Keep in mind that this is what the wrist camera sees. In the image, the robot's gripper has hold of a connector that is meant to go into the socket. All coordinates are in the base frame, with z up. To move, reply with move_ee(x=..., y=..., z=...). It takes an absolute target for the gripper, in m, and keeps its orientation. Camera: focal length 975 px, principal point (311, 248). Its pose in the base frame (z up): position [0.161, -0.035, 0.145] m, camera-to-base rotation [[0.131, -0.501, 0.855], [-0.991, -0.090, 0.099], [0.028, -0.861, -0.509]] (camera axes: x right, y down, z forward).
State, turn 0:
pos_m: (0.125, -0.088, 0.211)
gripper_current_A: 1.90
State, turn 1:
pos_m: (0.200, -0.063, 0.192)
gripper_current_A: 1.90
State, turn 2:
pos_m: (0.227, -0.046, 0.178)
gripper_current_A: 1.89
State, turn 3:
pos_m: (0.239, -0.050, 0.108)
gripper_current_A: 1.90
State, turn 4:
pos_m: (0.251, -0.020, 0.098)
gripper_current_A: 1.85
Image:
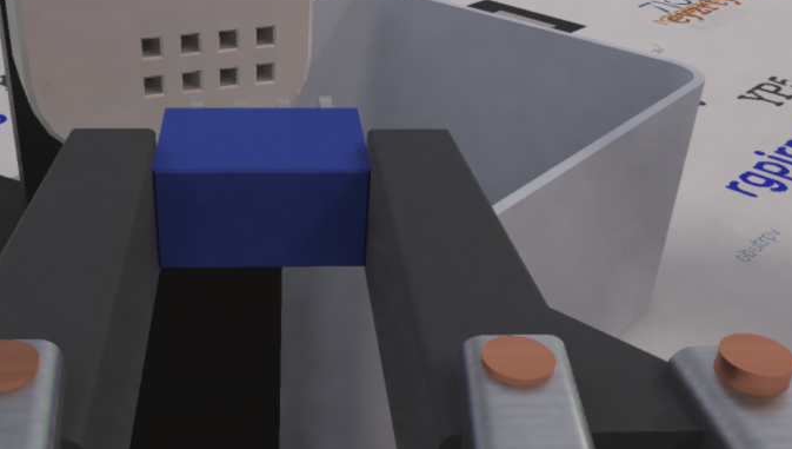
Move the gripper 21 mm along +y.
move_ee(x=0.251, y=0.001, z=0.098)
